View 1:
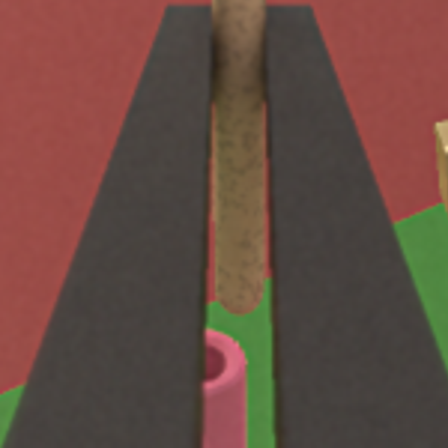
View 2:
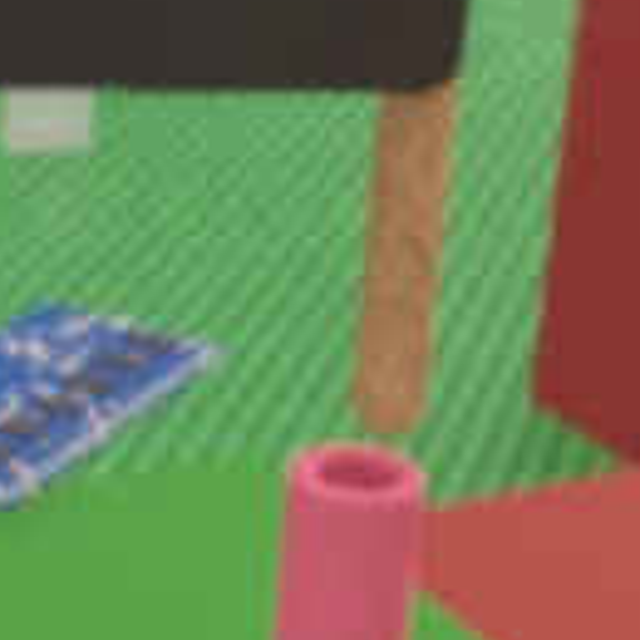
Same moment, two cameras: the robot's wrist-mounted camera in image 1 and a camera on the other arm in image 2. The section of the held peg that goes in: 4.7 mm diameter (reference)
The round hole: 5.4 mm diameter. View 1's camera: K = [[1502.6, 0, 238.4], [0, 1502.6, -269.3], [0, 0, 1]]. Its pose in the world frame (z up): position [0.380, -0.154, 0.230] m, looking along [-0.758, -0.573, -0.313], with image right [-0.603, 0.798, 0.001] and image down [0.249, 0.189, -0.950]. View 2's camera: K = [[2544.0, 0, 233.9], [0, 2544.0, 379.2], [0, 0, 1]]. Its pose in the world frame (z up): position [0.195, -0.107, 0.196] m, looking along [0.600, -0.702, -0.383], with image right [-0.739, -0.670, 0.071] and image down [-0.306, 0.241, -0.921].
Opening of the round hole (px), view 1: [199, 358]
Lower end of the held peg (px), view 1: [239, 308]
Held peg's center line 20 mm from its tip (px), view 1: [239, 129]
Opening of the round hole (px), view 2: [356, 470]
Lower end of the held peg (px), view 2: [385, 433]
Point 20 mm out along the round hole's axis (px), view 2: [385, 180]
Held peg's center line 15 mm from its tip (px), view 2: [407, 209]
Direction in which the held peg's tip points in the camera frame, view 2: [-0.06, 0.92, 0.38]
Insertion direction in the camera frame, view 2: [-0.07, 0.92, 0.38]
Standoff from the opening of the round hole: 4 mm
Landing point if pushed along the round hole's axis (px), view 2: [379, 497]
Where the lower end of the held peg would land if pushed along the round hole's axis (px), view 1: [239, 346]

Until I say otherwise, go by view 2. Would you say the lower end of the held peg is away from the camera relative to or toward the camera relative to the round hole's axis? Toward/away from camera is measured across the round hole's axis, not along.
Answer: Toward

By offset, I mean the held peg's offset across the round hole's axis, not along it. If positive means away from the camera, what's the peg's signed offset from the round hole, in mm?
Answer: -4 mm

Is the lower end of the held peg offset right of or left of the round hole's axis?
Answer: Right

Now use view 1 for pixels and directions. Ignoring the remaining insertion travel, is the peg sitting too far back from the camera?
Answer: Yes.

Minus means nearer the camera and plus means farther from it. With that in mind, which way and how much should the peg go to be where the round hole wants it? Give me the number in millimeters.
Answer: -2 mm
